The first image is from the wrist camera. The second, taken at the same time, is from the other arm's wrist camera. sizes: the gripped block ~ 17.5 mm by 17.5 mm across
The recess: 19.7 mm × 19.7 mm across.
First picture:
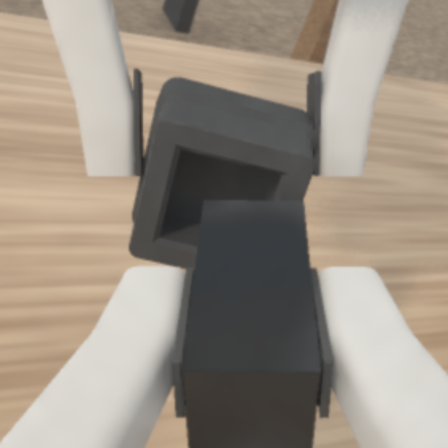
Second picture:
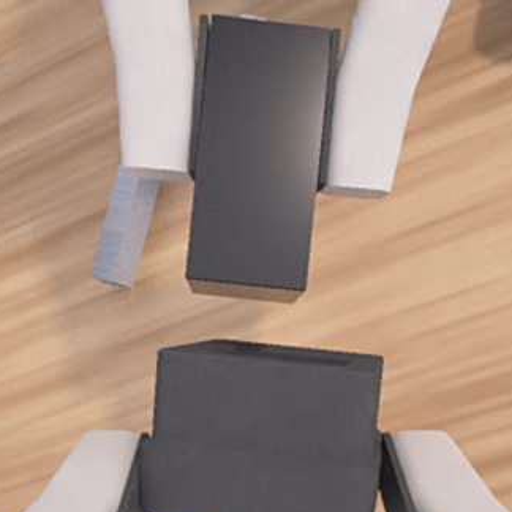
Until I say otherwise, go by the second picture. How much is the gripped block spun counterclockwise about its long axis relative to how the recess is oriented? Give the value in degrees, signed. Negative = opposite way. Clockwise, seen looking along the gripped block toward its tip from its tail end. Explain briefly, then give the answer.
Across its tip, its midline runs from (188, 286) to (299, 298)
Matched to the recess, that would run from (191, 289) to (299, 296)
So it's rolled about 15° counterclockwise
Answer: 15

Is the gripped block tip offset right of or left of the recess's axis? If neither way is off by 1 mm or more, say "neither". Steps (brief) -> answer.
Tip at (244, 292), recess at (282, 352)
Gap along the axis ≈ 8.7 mm
Pushed straight in, it lands at (239, 348)
Its miss has a component of 42.7 px left
Scale that way ≈ 6.37 px/mm
Offset = 42.7 / 6.37 = 6.7 mm
Answer: Left

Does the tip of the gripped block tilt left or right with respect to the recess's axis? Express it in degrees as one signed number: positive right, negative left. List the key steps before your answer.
Tip at (244, 292)
30 mm back along its center line: (263, 103)
If it were straight, that would be at (260, 93)
The difference has a component of 2.5 px right
At about 6.48 px/mm, that's 2.5 / 6.48 = 0.4 mm
Its tail end leans asin(0.4 / 30) = 1° that way, so its tip points left
Answer: -1

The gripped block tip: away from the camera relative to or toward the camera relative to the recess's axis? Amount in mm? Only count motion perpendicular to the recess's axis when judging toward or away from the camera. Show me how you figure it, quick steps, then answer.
The second picture: tip at (244, 292), recess at (282, 352)
The first picture: tip at (253, 239), recess at (218, 209)
Let g be the gap along the axis, d the offset away from the second picture's camera, and s the offset to the right in the second picture
s ≈ -6.7 mm
In the second picture it looks 8.8 mm out along the axis: 1.0 g + 0.09 d = 8.8
In the first picture it looks 4.9 mm out along the axis: 0.46 g + 0.89 d + 0.04 s = 4.9
Solving: g = 8.7 mm, d = 1.3 mm
Answer: Away, 1.3 mm

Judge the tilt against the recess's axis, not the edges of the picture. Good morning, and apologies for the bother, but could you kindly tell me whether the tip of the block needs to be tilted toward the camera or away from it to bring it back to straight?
Away

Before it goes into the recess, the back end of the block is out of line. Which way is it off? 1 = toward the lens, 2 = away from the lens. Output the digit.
2
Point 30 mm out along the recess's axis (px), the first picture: (211, 300)
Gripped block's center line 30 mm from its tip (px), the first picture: (251, 367)
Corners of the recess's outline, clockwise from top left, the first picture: (180, 151), (282, 177), (253, 262), (158, 240)
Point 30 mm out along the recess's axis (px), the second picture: (300, 155)
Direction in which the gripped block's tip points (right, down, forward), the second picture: [-0.10, 0.99, -0.02]
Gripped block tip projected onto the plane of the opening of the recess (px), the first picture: (252, 217)

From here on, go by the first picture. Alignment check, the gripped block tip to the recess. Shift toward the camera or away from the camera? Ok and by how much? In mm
Toward, 1.4 mm

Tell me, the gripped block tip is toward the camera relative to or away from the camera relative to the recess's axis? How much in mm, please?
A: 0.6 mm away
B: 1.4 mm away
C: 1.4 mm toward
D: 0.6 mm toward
B

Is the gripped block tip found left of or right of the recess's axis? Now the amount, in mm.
Right, 6.7 mm
